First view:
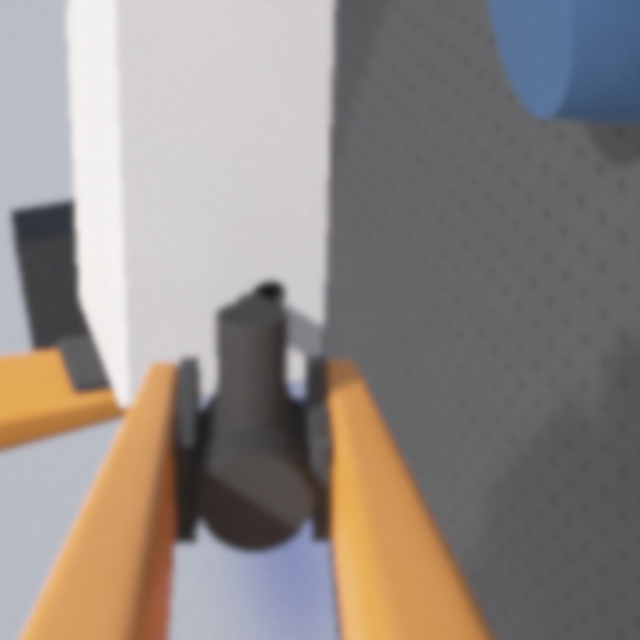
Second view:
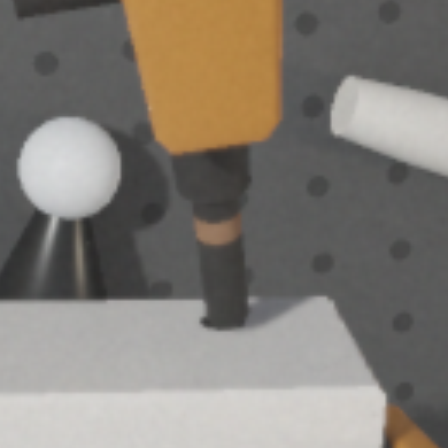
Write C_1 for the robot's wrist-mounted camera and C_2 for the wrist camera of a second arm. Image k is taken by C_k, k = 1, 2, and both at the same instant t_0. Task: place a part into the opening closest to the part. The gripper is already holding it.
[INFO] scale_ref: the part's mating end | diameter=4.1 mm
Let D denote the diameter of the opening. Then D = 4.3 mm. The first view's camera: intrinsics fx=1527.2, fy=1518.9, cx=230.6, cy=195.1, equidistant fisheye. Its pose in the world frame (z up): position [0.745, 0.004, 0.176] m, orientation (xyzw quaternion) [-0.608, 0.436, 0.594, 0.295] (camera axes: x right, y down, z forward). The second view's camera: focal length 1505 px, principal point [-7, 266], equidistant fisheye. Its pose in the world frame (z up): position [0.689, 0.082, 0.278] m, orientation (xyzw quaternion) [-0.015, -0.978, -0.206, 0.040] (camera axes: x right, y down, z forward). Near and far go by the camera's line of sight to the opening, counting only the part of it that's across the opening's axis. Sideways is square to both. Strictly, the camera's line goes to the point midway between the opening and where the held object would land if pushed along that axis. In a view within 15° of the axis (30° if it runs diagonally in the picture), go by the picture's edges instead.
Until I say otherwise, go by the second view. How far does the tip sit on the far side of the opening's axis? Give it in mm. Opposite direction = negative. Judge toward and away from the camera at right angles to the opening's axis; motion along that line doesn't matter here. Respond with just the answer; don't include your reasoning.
-2.3
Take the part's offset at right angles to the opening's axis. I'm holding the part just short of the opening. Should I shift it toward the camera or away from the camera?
I should shift it away from the camera.
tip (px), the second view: [227, 314]
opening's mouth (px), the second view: [222, 322]
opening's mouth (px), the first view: [268, 296]
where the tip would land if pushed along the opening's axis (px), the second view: [227, 331]
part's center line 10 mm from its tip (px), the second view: [218, 225]
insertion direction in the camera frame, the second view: [0.02, 0.95, 0.32]
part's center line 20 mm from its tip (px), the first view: [252, 386]
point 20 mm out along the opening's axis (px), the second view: [227, 115]
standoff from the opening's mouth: 1.7 mm
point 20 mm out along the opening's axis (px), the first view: [326, 395]
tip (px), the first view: [251, 308]
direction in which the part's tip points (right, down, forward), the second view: [0.17, 0.81, 0.56]
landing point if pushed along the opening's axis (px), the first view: [247, 301]
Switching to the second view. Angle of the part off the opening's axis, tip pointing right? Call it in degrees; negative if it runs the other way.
6
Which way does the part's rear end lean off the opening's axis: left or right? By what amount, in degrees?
6° left
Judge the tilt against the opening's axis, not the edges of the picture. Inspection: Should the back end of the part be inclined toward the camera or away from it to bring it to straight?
The back end should be inclined 17° away from the camera.
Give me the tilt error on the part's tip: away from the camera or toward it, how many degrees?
Away from the camera, 17°
